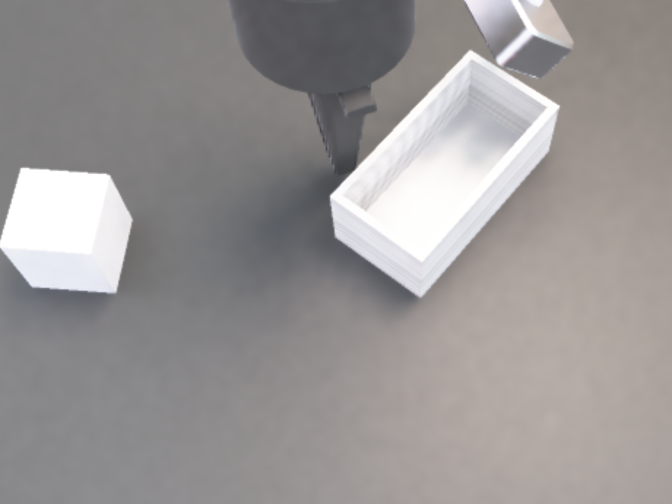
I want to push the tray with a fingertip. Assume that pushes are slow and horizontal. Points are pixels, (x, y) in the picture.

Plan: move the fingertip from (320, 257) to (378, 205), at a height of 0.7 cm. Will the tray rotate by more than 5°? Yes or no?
Yes
